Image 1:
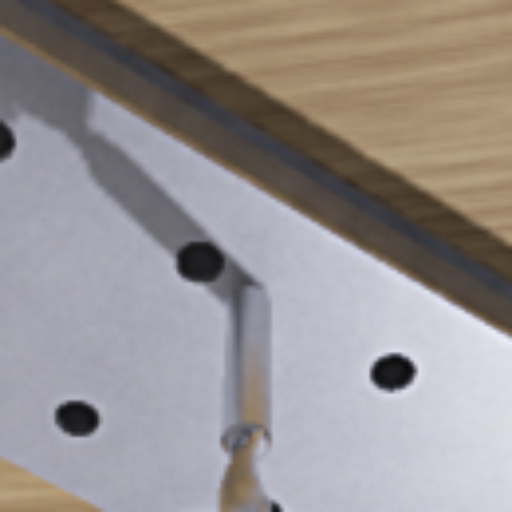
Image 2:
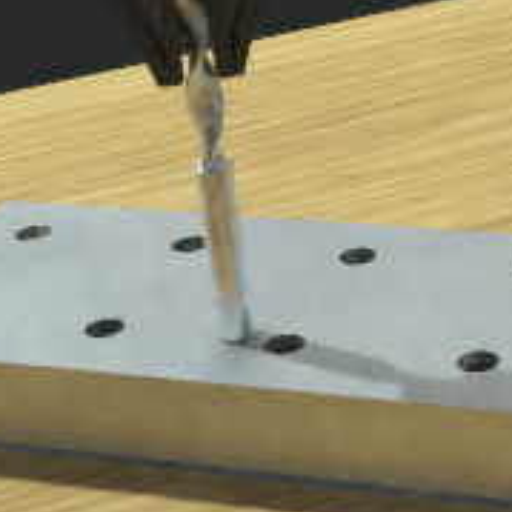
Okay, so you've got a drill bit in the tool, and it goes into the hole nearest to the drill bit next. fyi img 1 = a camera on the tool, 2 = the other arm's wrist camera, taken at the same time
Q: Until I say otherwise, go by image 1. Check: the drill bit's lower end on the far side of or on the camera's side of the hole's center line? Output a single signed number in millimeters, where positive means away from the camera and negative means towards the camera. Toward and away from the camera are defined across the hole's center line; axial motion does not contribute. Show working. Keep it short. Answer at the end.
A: Image 1: leading end at (249, 302), hole at (199, 262)
Image 2: leading end at (237, 334), hole at (284, 344)
Let g be the gap along the axis, d the offset away from image 1's camera, and s the offset to the right in image 1
s ≈ 6.2 mm
In image 1 it looks 4.4 mm out along the axis: 0.53 g + 0.84 d - 0.03 s = 4.4
In image 2 it looks 2.4 mm out along the axis: 0.89 g + 0.46 d - 0.04 s = 2.4
Solving: g = 0.2 mm, d = 5.3 mm
Answer: 5.3
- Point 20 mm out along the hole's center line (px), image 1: (192, 360)
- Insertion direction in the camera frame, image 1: [0.07, -0.43, 0.90]
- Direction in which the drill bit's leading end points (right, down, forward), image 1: [0.07, -0.43, 0.90]
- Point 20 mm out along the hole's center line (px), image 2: (268, 218)
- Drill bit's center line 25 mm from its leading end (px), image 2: (215, 177)
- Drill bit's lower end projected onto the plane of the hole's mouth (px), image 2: (237, 335)
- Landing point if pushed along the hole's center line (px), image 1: (249, 301)
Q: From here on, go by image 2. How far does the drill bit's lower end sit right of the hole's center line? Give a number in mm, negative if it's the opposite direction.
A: -6.6
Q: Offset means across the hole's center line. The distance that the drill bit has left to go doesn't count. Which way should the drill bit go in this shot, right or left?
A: It should go right.
